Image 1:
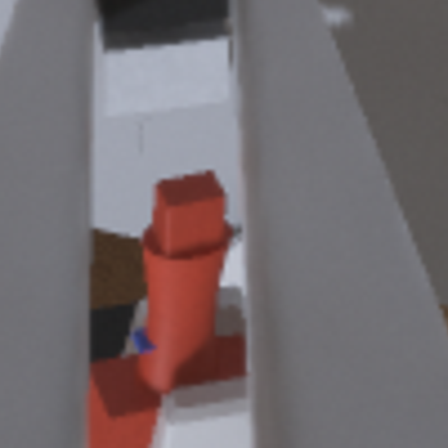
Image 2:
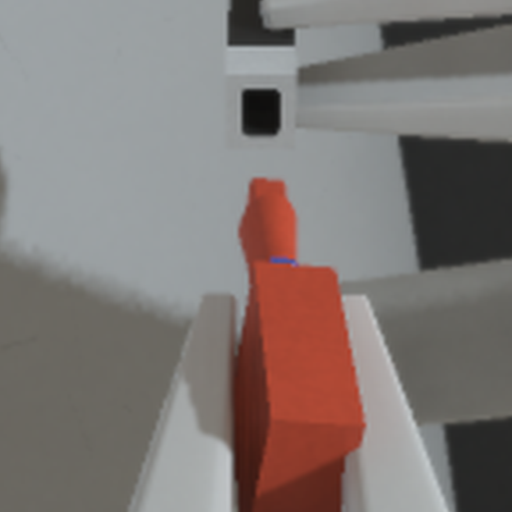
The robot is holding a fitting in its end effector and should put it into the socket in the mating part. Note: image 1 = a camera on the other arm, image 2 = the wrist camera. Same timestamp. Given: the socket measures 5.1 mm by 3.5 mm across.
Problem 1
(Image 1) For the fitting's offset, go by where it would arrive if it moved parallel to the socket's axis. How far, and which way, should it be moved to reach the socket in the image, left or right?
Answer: 2.5 mm left

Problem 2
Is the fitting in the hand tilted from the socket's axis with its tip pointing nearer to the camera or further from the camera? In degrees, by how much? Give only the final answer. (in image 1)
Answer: 4 deg further

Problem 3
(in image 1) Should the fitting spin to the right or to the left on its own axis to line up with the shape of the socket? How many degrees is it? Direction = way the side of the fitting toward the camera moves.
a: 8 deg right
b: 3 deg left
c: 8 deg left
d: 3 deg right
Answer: c

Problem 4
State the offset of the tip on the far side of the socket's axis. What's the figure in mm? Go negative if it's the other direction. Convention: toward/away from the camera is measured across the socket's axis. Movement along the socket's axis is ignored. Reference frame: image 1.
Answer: 0.1

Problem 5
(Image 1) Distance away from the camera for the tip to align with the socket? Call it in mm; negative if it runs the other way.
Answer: -0.1

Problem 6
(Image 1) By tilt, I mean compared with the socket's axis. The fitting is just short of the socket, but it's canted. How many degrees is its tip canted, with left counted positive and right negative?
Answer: -2°

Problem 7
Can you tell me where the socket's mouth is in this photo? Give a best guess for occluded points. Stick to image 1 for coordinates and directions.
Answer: (157, 75)

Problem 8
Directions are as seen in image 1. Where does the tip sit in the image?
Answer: (190, 188)

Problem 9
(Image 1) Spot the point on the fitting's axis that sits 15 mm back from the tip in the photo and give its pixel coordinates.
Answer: (180, 327)

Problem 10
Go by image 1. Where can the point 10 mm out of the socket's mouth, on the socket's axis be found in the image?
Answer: (157, 176)

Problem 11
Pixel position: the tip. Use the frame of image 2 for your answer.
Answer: (264, 200)

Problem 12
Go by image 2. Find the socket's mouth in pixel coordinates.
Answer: (260, 112)

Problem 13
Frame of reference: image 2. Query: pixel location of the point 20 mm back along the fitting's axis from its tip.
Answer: (280, 331)

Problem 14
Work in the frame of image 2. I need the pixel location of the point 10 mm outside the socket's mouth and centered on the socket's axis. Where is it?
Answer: (260, 168)

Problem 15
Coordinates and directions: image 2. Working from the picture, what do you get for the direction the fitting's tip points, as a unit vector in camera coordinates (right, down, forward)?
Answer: [-0.06, -0.46, 0.88]

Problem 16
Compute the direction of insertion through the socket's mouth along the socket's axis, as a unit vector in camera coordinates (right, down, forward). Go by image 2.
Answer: [0.00, -0.51, 0.86]

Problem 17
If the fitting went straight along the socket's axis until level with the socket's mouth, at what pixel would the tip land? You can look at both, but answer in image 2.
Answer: (264, 134)

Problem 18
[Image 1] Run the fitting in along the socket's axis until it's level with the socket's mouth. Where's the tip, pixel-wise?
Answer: (193, 74)
